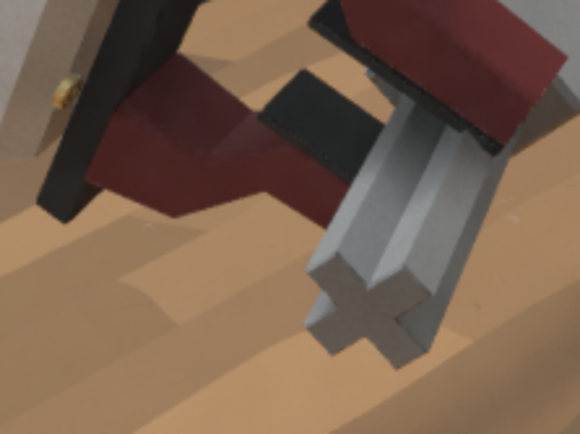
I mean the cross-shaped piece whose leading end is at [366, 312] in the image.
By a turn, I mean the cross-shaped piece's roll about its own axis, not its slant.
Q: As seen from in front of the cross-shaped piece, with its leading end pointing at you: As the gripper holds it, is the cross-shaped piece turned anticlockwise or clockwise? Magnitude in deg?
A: clockwise, 21°
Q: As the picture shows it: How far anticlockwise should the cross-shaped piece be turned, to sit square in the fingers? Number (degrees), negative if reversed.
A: 21
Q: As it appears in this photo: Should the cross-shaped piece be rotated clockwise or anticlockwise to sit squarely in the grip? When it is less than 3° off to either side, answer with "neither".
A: anticlockwise
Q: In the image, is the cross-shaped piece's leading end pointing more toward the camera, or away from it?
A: toward
